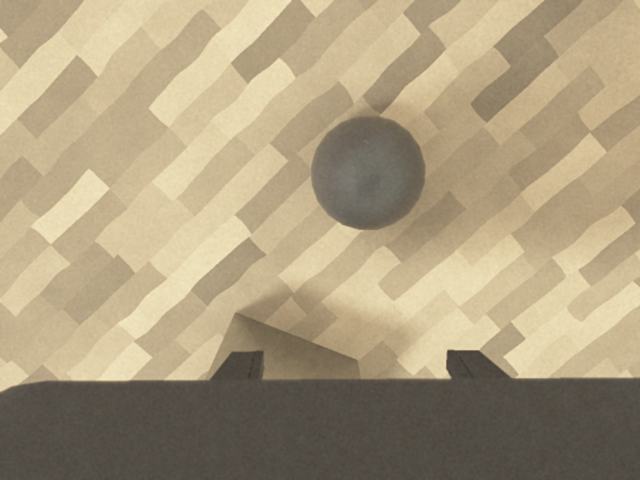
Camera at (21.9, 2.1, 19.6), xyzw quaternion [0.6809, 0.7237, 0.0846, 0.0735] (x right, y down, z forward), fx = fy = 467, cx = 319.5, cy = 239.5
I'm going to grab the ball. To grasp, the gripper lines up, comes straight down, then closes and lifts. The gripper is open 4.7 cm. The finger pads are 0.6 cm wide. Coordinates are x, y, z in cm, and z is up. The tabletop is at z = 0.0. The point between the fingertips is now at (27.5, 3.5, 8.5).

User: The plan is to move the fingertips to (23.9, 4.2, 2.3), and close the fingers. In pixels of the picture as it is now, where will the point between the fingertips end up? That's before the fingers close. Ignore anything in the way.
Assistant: (367, 192)

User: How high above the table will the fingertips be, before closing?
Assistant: 2.3 cm

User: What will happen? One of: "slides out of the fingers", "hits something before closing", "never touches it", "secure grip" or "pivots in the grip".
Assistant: secure grip

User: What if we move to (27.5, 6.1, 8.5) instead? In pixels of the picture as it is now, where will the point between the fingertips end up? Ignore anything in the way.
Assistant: (455, 364)

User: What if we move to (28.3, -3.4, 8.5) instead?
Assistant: (87, 375)

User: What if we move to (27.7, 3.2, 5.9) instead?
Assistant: (338, 326)

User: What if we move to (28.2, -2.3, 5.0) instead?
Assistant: (172, 320)

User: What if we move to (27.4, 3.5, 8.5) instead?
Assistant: (355, 355)

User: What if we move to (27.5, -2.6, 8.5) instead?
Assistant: (117, 346)

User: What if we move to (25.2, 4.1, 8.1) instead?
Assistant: (384, 271)
